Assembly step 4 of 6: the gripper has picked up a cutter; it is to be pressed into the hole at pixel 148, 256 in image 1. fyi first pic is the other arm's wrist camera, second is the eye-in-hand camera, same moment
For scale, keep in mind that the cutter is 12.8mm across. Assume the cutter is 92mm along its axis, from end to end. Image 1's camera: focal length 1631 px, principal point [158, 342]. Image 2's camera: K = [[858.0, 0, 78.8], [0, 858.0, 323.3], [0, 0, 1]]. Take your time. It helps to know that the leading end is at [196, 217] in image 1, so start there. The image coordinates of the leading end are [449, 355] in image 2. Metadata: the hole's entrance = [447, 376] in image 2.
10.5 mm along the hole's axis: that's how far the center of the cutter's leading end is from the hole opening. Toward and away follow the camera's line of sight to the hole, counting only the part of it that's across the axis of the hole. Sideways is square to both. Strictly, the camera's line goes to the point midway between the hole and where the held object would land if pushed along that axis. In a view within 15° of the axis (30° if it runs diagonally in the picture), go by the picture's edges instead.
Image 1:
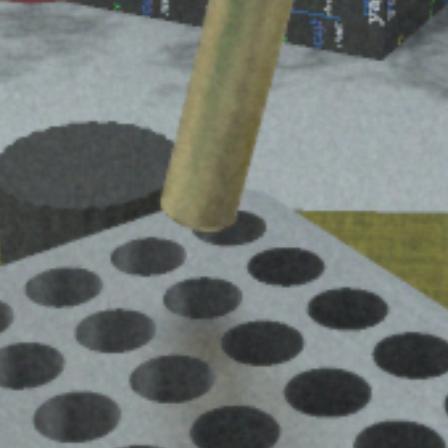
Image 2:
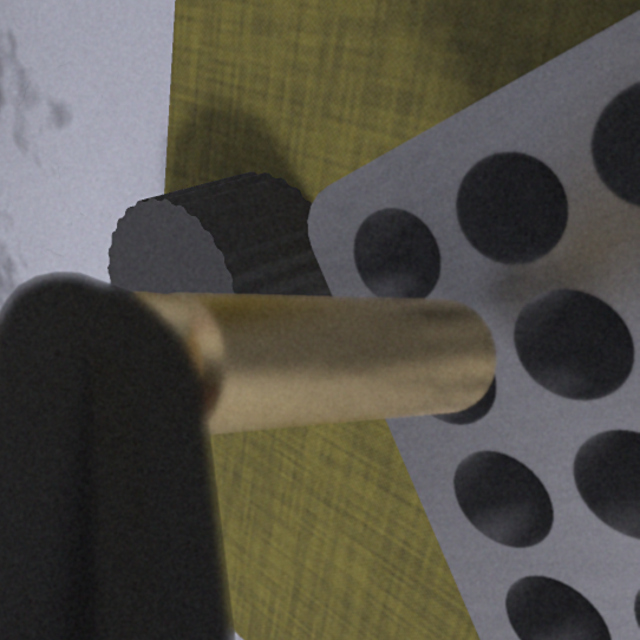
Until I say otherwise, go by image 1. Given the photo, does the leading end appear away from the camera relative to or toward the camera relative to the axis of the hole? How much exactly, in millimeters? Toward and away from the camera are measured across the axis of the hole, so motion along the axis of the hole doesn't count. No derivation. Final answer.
toward, 6 mm
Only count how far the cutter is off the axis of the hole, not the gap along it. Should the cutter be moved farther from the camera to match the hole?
Yes
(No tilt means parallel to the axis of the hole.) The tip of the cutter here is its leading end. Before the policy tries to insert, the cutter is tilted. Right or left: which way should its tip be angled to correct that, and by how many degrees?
Right, 15 degrees
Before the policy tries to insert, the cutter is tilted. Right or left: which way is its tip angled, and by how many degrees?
Left, 15 degrees
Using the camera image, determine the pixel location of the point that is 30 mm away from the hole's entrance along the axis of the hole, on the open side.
[139, 96]
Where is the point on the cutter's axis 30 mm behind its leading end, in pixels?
[239, 46]
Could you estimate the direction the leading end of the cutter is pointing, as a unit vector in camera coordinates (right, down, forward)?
[-0.22, 0.86, 0.46]
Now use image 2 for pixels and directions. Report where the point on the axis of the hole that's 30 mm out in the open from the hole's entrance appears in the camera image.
[292, 459]
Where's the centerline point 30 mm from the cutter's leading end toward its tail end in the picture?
[258, 361]
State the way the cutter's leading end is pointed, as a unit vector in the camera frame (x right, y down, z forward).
[0.84, 0.00, 0.54]
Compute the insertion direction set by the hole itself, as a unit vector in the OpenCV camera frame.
[0.80, -0.28, 0.53]
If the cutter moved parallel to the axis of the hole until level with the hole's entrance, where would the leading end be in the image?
[500, 330]
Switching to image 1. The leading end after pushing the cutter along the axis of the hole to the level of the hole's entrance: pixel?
[198, 272]
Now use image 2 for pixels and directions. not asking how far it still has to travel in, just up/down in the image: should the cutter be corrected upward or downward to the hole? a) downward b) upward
a
